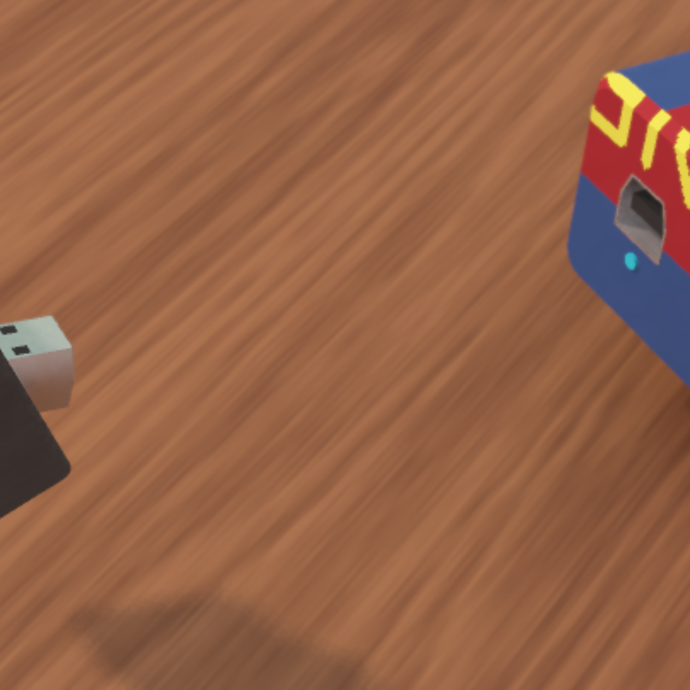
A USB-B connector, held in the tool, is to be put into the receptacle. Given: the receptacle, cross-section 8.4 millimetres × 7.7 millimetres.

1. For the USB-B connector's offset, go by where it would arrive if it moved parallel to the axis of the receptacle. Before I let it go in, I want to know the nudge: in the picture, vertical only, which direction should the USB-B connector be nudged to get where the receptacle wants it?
Down
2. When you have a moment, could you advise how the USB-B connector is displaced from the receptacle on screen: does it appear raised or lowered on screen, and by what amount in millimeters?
Raised, 3.9 mm
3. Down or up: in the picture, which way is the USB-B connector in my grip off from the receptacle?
up
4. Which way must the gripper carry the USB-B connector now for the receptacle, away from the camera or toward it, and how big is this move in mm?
Toward the camera, 2.4 mm.
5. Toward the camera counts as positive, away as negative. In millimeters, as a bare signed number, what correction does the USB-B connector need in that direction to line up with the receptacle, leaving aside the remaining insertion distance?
2.4
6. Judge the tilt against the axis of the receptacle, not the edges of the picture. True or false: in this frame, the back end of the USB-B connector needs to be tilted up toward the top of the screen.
False
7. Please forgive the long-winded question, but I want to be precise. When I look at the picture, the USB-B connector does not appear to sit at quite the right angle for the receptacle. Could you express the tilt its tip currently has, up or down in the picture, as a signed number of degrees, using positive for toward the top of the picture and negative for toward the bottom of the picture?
-5.6°
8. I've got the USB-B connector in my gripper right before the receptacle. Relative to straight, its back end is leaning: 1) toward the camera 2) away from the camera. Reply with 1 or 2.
1
